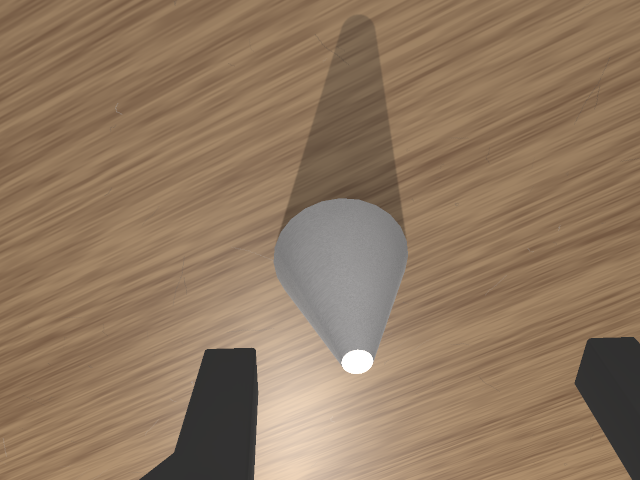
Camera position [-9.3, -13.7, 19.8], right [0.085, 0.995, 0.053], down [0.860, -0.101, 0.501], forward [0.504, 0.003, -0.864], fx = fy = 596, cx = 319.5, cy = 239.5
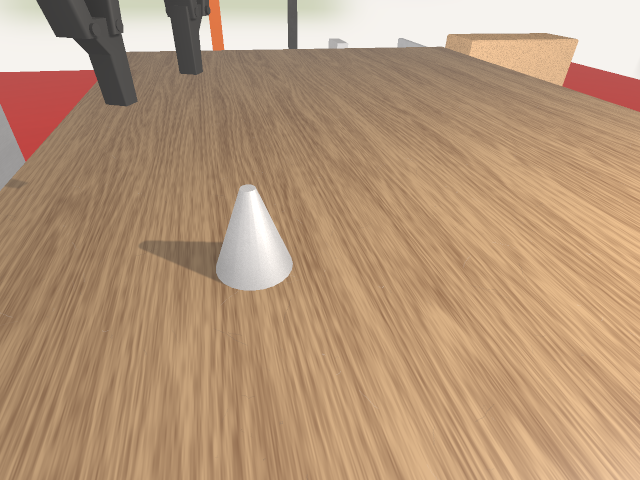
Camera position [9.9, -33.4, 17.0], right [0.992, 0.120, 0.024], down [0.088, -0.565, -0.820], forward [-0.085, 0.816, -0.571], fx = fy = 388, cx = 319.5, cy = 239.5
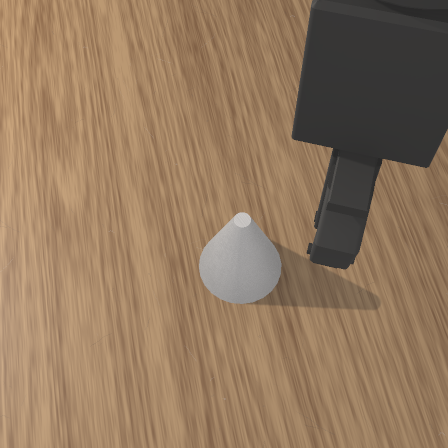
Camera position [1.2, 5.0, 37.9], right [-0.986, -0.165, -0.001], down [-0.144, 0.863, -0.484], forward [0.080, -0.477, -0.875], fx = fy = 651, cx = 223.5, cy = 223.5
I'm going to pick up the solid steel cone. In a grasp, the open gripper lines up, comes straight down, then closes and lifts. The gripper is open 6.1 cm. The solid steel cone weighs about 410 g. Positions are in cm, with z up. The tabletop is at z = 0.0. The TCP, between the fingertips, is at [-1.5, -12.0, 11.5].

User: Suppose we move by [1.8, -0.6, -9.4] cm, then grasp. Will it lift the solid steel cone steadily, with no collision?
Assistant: No

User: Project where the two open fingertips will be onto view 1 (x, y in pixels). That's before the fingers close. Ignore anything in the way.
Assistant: [258, 219] and [438, 216]
